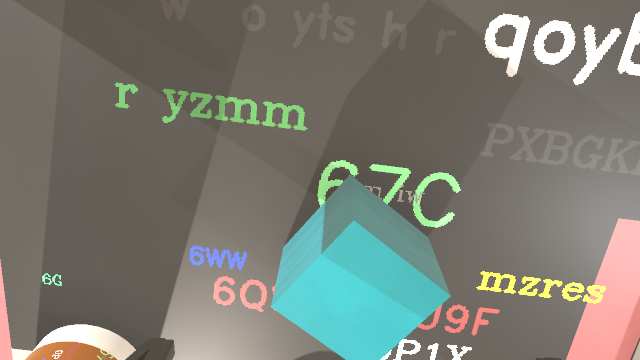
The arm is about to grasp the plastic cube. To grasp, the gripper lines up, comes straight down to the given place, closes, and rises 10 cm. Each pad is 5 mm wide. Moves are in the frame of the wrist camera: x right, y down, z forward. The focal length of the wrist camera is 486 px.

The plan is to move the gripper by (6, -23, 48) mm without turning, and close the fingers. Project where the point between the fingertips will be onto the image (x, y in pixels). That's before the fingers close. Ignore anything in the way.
(358, 253)

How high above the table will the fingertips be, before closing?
61 mm

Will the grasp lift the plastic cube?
No.

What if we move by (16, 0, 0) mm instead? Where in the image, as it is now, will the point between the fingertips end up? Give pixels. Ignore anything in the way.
(406, 355)

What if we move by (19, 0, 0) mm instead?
(417, 355)

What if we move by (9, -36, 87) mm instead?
(359, 213)

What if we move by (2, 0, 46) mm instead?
(350, 312)
